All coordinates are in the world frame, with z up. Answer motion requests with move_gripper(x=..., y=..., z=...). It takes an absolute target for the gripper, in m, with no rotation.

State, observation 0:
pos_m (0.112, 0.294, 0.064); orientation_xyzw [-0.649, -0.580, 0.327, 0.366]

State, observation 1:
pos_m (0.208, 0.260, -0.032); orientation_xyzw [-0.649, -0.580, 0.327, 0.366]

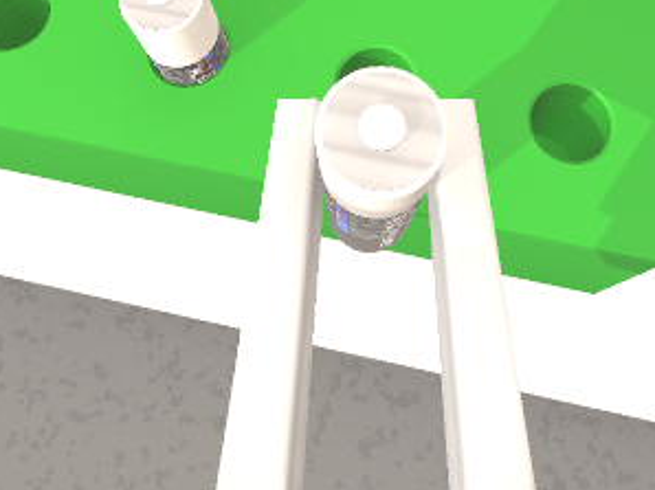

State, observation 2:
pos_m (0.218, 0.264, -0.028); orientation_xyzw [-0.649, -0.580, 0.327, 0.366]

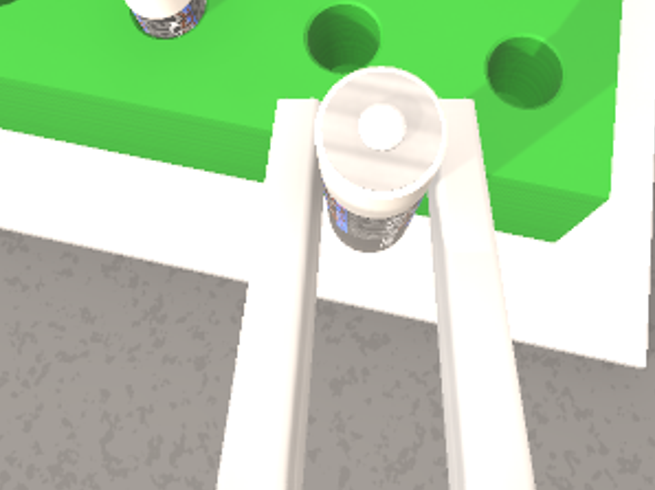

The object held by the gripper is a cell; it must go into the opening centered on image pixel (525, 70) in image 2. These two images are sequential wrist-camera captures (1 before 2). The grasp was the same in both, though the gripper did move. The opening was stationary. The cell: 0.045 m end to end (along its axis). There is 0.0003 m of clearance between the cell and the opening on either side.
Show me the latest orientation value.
[-0.649, -0.580, 0.327, 0.366]
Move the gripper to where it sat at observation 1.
move_gripper(x=0.208, y=0.260, z=-0.032)
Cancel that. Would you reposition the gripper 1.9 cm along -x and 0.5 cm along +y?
move_gripper(x=0.199, y=0.269, z=-0.028)
